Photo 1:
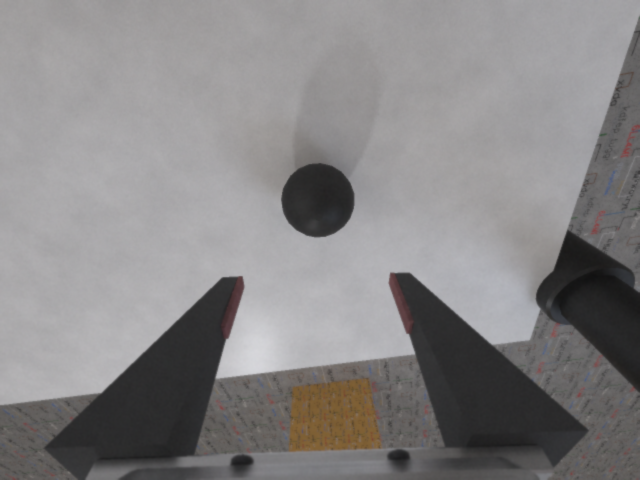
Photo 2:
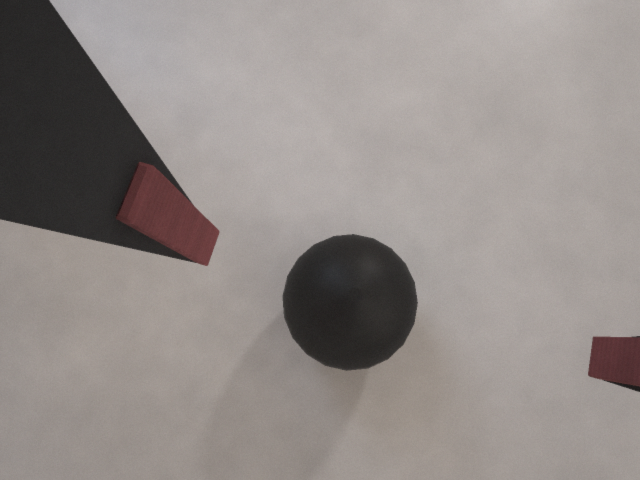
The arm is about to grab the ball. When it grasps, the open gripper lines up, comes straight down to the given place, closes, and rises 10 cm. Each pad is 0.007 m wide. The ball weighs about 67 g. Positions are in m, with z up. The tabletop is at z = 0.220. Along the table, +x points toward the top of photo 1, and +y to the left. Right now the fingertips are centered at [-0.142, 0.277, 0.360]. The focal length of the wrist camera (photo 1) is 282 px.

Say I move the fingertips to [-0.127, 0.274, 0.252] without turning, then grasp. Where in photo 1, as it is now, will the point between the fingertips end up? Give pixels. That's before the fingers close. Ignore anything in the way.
[318, 174]

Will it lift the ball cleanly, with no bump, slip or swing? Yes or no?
No
